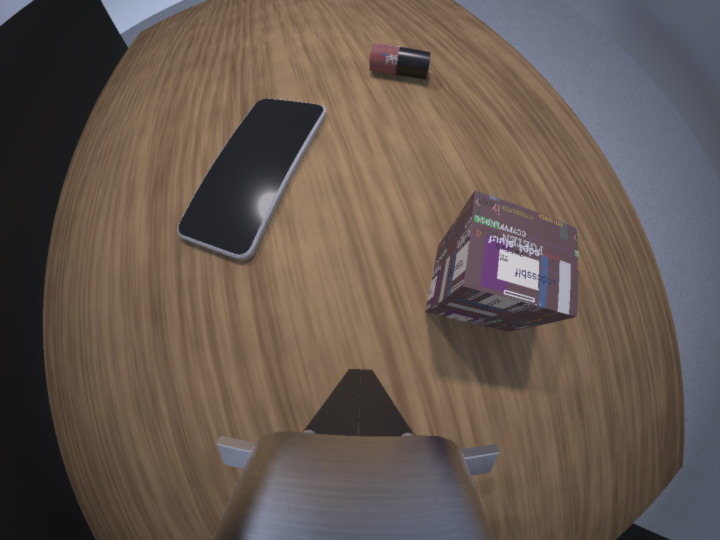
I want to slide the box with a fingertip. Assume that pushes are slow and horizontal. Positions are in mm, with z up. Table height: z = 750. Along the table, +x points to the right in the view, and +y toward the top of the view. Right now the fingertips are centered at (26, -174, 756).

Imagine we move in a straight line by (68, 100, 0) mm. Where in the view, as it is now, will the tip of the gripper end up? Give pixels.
(454, 224)

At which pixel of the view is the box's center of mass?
(497, 274)

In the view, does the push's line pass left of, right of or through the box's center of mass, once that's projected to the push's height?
Left of it

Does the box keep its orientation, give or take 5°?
No
